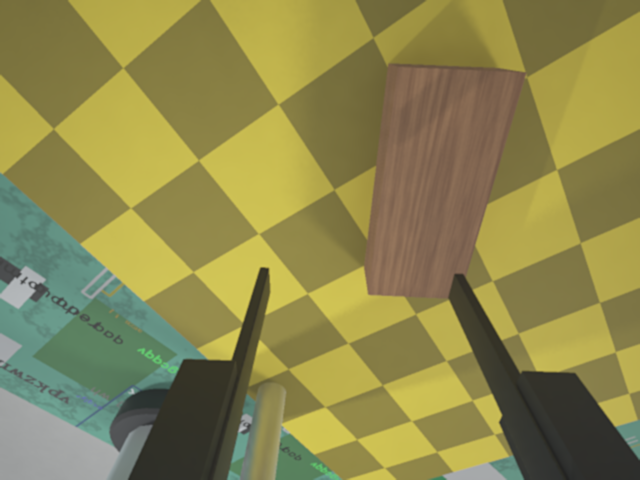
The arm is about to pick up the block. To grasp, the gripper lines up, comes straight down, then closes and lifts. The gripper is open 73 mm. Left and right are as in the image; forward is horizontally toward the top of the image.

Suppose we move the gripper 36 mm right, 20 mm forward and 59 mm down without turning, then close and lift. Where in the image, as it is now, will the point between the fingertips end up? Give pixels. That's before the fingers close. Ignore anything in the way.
(422, 183)

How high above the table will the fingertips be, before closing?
10 mm

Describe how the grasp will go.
It's held firmly, and lifts cleanly.

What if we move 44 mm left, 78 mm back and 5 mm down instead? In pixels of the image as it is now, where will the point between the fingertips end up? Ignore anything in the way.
(268, 393)

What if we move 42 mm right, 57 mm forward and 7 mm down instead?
(491, 135)

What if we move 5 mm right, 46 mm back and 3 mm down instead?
(365, 357)

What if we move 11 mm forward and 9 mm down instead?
(359, 247)

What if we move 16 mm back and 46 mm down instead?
(351, 254)

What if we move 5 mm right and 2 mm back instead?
(372, 286)
